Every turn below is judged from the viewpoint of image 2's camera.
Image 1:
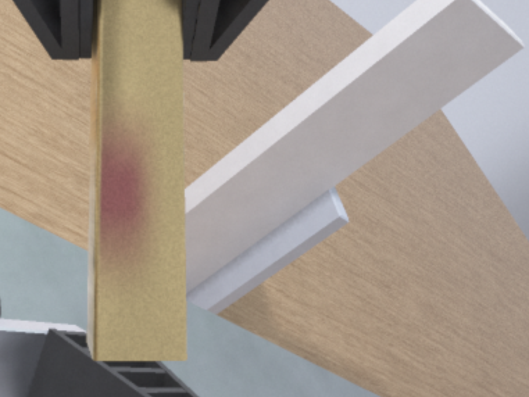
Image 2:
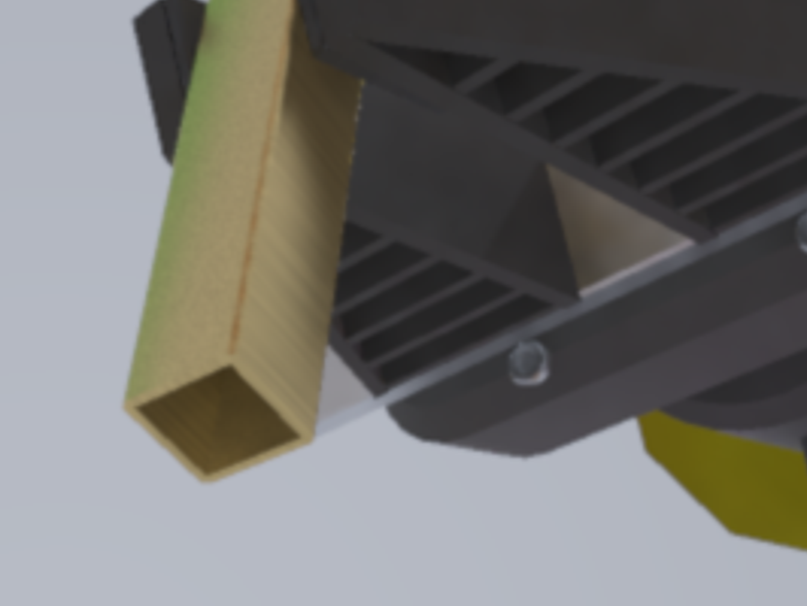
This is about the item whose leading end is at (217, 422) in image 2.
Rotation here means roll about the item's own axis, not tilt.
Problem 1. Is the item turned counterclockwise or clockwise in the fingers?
clockwise
